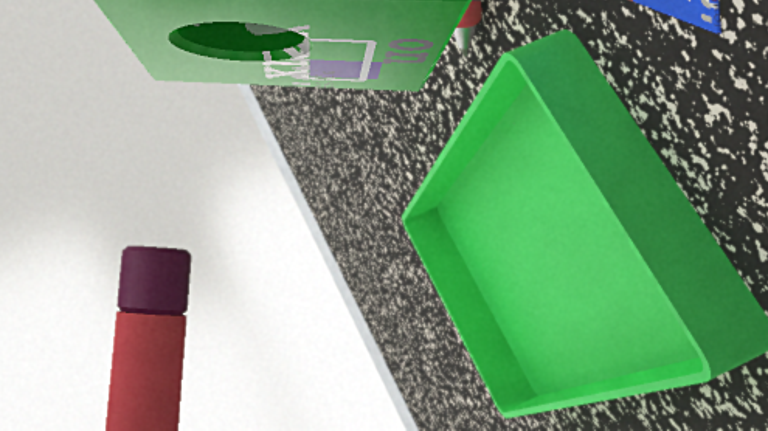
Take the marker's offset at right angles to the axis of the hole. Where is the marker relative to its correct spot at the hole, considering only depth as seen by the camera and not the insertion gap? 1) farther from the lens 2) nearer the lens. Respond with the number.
1
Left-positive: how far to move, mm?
-11 mm
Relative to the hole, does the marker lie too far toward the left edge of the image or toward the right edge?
It lies too far toward the left edge.
